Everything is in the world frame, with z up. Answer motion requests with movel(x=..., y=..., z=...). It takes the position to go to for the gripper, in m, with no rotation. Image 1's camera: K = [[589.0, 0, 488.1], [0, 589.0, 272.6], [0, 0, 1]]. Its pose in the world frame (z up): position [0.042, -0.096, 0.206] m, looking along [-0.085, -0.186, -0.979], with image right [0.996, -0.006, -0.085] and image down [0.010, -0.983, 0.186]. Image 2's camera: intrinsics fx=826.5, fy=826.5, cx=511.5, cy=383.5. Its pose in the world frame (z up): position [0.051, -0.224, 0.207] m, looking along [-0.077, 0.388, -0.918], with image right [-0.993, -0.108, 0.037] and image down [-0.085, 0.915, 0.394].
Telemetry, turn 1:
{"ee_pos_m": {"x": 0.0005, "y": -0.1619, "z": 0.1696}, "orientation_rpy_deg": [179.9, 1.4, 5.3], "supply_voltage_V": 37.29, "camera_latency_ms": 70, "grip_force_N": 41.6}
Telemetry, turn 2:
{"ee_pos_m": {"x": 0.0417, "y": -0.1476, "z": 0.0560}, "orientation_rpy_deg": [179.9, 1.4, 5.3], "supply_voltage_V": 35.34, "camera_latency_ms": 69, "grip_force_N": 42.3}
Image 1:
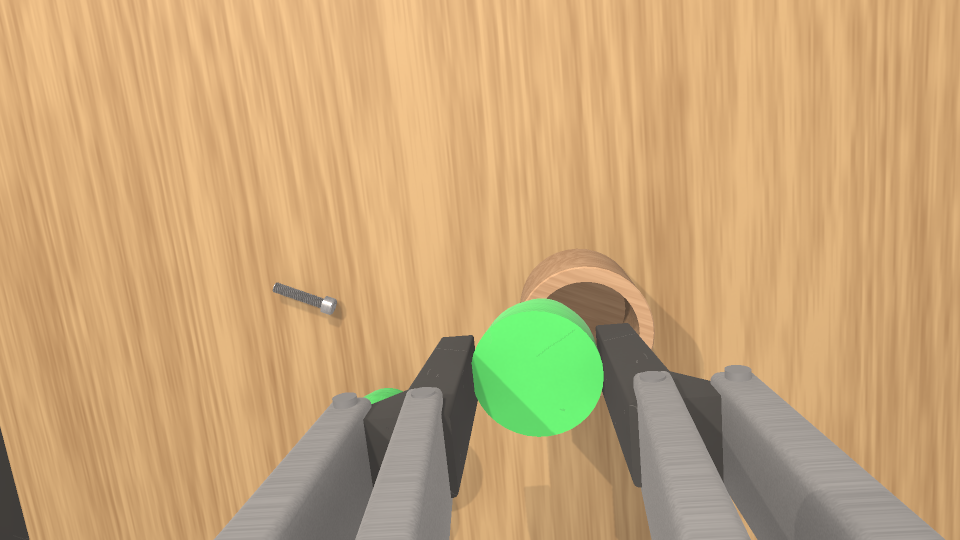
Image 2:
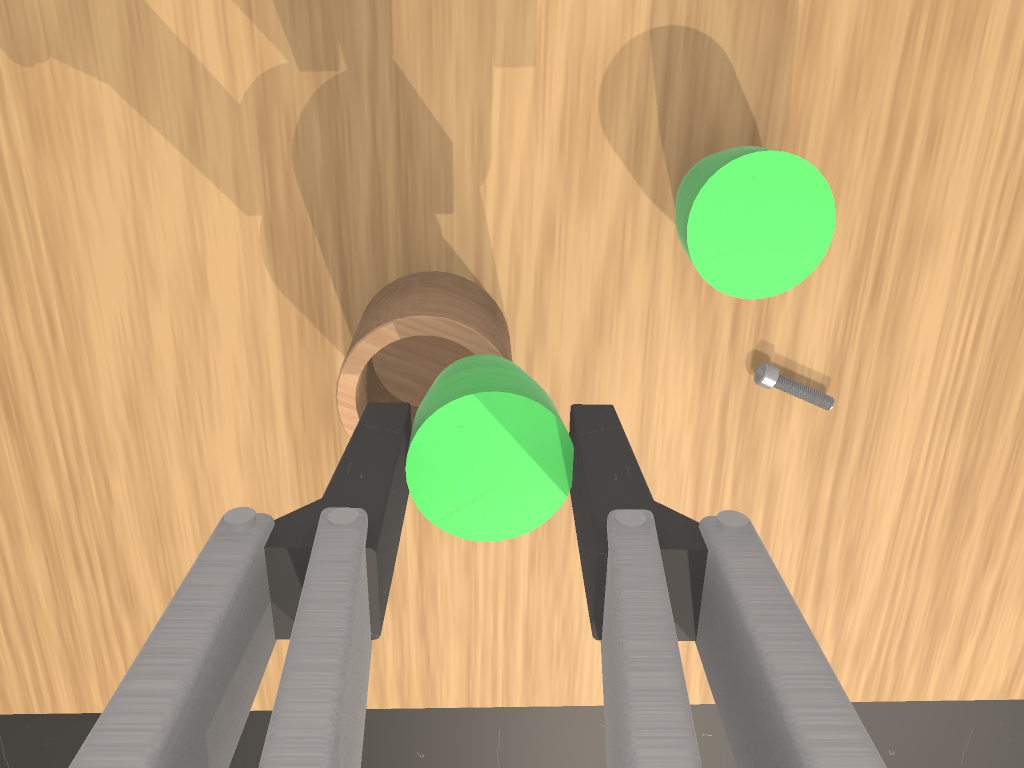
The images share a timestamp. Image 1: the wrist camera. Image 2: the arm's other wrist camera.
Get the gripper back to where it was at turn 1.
movel(x=0.0005, y=-0.1619, z=0.1696)
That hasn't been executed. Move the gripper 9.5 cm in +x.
movel(x=0.1367, y=-0.1476, z=0.0560)
